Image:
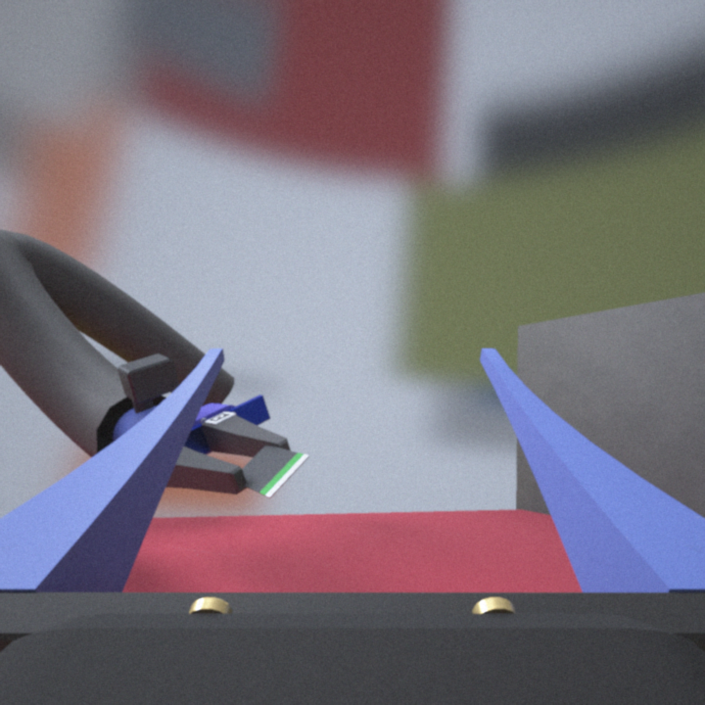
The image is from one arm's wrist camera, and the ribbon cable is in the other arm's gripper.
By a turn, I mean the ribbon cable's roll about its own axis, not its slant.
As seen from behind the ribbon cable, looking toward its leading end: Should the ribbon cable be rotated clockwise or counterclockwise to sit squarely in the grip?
Counterclockwise
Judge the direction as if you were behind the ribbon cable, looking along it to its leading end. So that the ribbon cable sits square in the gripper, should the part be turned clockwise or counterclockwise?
Counterclockwise
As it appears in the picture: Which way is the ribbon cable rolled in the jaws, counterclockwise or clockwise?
Counterclockwise
